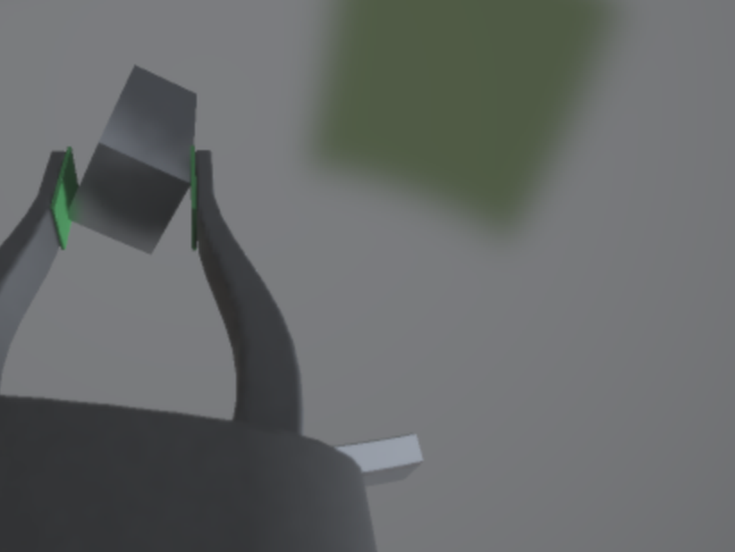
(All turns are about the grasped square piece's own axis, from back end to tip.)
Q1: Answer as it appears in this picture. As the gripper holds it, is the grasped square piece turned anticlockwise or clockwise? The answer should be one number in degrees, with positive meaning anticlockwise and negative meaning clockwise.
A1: -26.5
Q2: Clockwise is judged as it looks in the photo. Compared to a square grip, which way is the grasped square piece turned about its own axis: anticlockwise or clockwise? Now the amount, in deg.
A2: Clockwise, 26.5°
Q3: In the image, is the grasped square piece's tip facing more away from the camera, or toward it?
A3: Away
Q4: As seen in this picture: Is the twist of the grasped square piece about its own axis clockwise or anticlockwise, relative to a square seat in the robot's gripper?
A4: Clockwise
